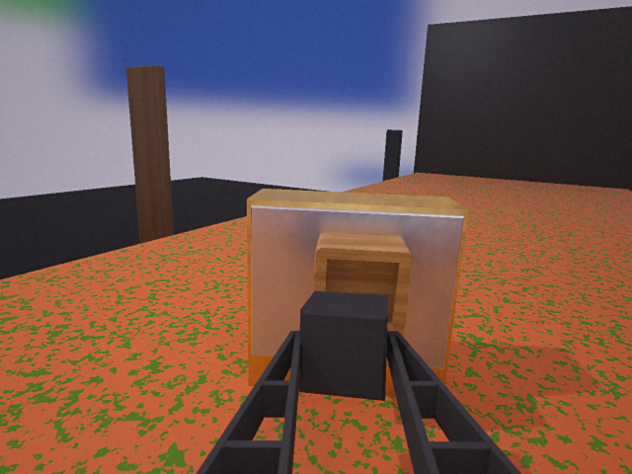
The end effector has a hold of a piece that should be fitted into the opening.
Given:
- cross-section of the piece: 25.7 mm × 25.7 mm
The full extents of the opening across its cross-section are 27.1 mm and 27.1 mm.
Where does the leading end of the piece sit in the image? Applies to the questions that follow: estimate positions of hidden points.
[350, 328]
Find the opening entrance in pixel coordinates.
[360, 294]
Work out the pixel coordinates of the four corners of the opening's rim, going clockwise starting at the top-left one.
[326, 258], [399, 262], [393, 328], [323, 324]
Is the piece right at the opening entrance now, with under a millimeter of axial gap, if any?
No
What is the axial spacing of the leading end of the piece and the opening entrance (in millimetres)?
14.6
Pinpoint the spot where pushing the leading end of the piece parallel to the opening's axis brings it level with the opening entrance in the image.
[349, 310]
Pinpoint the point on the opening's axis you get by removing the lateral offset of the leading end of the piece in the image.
[362, 310]
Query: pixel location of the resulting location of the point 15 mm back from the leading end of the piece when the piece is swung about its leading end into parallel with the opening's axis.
[350, 350]
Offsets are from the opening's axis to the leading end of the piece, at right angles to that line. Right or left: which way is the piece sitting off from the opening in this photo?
left
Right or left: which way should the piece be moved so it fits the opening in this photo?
right
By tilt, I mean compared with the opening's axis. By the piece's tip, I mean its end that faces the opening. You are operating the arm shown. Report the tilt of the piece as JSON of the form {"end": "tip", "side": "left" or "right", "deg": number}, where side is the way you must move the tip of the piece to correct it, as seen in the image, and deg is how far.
{"end": "tip", "side": "left", "deg": 6}
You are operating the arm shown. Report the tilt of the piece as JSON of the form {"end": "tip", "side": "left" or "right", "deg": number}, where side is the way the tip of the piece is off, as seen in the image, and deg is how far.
{"end": "tip", "side": "right", "deg": 6}
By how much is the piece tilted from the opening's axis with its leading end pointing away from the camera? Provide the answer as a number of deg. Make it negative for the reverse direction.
9
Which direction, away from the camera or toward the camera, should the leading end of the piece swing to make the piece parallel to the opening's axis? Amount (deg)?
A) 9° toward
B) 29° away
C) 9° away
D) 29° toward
A
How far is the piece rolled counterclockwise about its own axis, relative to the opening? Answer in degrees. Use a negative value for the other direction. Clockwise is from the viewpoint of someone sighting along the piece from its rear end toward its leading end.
2
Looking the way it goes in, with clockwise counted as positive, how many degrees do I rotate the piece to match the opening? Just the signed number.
+2
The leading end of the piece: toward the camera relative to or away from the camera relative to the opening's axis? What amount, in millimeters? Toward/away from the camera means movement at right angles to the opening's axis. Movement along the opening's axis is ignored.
6.5 mm away
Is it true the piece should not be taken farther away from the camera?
Yes
